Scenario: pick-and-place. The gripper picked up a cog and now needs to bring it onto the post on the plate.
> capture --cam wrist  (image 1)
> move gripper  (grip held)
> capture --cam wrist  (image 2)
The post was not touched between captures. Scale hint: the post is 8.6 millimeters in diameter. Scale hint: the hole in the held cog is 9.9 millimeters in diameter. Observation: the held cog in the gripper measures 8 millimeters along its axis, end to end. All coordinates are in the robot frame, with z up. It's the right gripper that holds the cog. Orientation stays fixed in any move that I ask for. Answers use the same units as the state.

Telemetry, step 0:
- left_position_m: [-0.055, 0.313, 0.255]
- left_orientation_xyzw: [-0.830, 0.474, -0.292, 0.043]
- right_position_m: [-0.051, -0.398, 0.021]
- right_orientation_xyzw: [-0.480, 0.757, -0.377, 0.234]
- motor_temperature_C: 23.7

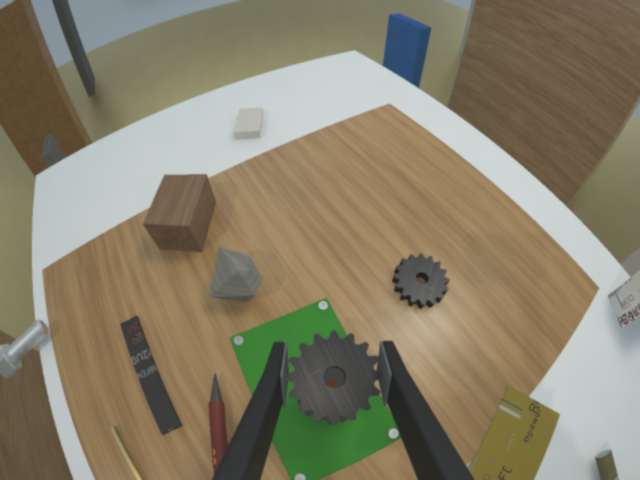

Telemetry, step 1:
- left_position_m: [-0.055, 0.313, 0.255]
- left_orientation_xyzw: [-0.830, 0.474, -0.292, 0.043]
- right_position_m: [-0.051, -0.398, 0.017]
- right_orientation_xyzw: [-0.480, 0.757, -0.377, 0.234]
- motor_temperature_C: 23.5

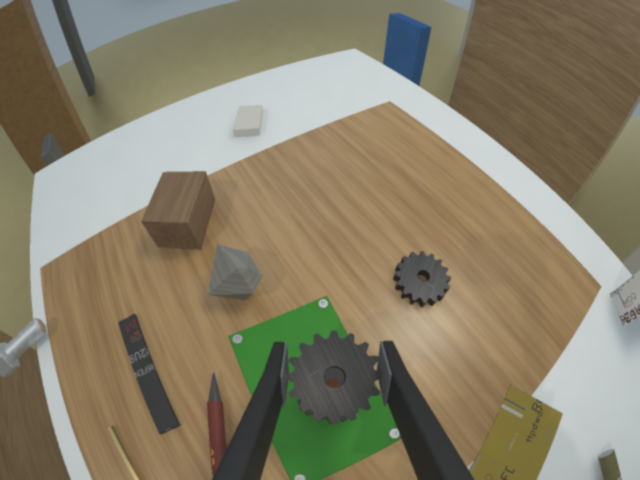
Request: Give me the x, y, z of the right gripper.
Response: [-0.051, -0.398, 0.017]
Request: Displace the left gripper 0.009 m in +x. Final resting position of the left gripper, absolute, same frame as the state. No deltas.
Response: [-0.046, 0.313, 0.255]
